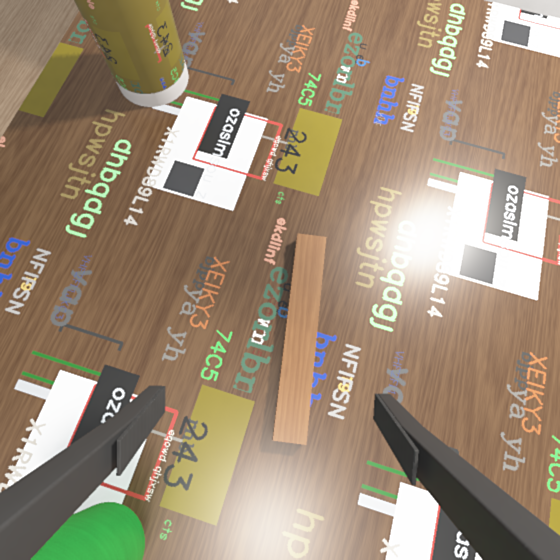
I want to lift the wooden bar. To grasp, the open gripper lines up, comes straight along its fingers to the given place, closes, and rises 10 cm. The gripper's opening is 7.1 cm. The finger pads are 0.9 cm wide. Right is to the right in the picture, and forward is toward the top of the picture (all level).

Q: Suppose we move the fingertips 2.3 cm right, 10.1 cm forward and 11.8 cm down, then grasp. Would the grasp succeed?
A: No.

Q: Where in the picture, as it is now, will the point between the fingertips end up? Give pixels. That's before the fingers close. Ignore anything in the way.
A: [302, 248]

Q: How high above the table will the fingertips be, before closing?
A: 2.5 cm
